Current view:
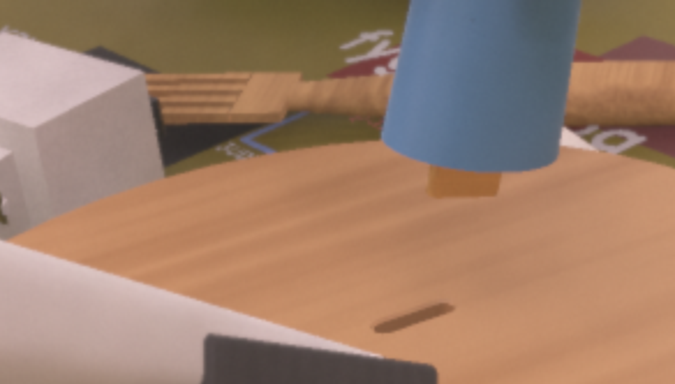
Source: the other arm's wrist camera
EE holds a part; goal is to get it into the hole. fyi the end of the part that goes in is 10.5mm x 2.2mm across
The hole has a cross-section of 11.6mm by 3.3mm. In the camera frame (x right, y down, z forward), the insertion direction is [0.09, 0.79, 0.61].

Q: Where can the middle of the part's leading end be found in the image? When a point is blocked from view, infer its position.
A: (461, 194)
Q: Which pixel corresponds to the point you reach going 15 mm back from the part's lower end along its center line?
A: (482, 81)
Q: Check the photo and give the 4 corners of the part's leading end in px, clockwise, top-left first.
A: (424, 192), (490, 190), (498, 196), (431, 198)
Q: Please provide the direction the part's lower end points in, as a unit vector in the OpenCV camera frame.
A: [-0.16, 0.84, 0.52]
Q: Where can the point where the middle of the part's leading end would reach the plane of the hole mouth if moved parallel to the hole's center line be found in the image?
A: (471, 300)
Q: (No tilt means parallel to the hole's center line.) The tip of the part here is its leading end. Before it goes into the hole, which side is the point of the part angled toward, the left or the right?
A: It's angled toward the left.
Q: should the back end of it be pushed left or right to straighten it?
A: left
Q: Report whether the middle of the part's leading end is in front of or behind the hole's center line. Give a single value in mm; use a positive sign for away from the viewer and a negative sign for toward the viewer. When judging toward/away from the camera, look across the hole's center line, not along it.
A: 2.5
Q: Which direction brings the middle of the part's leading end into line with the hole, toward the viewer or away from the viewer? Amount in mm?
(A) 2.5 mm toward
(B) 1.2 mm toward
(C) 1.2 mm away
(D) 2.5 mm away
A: A
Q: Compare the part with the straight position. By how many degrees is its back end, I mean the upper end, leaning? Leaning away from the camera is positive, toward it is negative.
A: +5°
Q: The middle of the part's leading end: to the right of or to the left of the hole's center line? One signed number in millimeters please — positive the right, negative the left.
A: 7.8
